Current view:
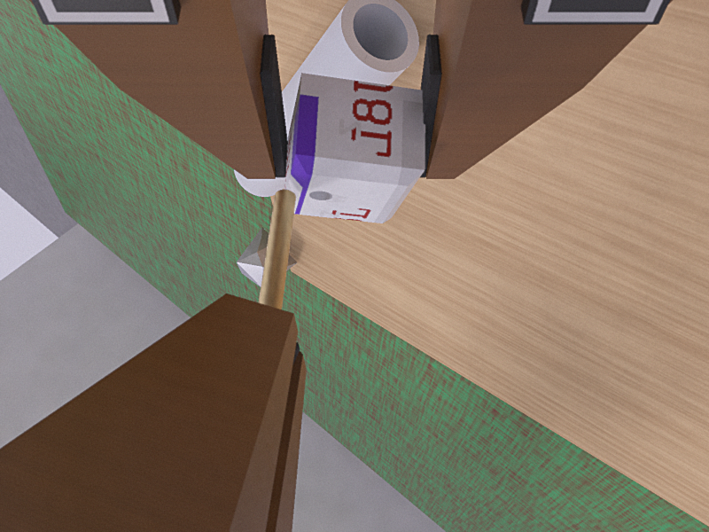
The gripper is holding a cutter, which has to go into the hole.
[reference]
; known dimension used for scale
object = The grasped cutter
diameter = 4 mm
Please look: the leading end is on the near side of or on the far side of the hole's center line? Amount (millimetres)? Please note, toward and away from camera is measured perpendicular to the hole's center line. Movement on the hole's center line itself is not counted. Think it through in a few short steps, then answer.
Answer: Leading end at (285, 194), hole at (320, 195)
Gap along the axis ≈ 0.6 mm
Pushed straight in, it lands at (286, 191)
Its miss has a component of 1.4 px to the near side
Scale that way ≈ 2.06 px/mm
Offset = 1.4 / 2.06 = 0.7 mm
Answer: near side, 0.7 mm

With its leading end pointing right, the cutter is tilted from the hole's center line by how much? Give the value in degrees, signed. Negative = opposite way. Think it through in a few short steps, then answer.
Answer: Leading end at (285, 194)
20 mm back along its center line: (273, 284)
If it were straight, that would be at (277, 297)
The difference has a component of 4.6 px left
At about 5.72 px/mm, that's 4.6 / 5.72 = 0.8 mm
Its tail end leans asin(0.8 / 20) = 2° that way, so its leading end points right
Answer: 2

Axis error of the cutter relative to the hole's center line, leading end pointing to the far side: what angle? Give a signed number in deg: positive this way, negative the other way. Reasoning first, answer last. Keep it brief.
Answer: If it were straight, the cutter would be seen about 67° from end-on
It's seen about 50° from end-on
Its tail end leans 67 - 50 = 17° to the near side, so its leading end points to the far side
Answer: 17

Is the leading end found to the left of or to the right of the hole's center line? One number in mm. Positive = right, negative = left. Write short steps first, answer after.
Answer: Leading end at (285, 194), hole at (320, 195)
Gap along the axis ≈ 0.6 mm
Pushed straight in, it lands at (286, 191)
Its miss has a component of 34.9 px left
Scale that way ≈ 5.29 px/mm
Offset = 34.9 / 5.29 = 6.6 mm
Answer: -6.6

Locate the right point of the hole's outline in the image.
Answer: (332, 196)

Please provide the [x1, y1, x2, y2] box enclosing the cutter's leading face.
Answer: [277, 189, 294, 200]

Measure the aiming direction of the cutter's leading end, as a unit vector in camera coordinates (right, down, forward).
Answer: [0.05, -0.82, 0.56]

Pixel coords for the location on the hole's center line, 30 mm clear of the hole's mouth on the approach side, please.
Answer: (311, 352)
